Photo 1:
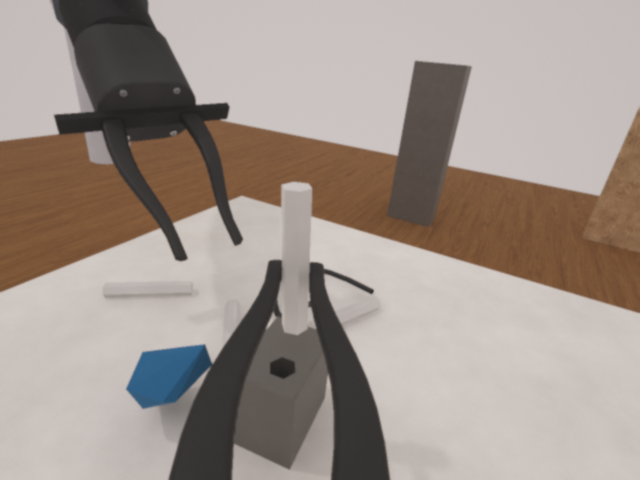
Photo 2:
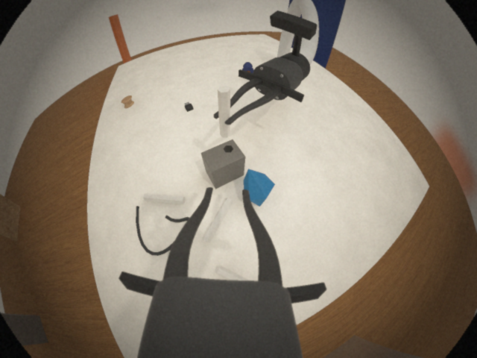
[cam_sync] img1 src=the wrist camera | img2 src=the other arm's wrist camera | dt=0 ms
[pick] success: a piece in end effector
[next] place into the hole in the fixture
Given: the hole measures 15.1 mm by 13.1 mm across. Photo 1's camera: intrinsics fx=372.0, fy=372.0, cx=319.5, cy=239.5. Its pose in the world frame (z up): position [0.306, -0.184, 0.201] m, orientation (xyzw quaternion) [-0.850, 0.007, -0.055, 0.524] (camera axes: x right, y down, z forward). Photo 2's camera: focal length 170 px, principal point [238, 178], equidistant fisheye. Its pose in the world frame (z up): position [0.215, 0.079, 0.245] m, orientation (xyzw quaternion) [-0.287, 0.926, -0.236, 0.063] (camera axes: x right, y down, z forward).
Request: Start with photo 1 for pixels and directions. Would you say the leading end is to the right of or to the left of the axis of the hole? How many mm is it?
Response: 5 mm right
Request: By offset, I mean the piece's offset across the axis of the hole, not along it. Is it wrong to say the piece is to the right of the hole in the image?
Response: No
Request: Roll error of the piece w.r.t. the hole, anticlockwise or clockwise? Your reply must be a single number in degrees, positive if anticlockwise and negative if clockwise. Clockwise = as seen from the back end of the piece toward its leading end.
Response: 7
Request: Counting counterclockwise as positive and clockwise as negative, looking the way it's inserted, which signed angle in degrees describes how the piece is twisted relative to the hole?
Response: 7°
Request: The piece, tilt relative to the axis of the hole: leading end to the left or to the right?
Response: right
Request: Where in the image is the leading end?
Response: [294, 326]
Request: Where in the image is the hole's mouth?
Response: [282, 367]
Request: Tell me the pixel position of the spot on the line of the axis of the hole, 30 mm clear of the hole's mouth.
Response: [285, 321]
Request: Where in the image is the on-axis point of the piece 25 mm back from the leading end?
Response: [295, 282]
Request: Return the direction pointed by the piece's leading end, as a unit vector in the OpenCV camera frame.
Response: [-0.04, 0.90, 0.43]
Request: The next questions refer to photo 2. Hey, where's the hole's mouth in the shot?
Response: [228, 148]
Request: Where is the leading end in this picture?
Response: [224, 134]
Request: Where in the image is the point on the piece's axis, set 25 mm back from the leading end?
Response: [224, 120]
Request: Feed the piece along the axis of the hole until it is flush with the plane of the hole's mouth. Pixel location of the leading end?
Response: [225, 147]
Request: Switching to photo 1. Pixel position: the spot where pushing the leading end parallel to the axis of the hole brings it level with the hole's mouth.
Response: [291, 368]
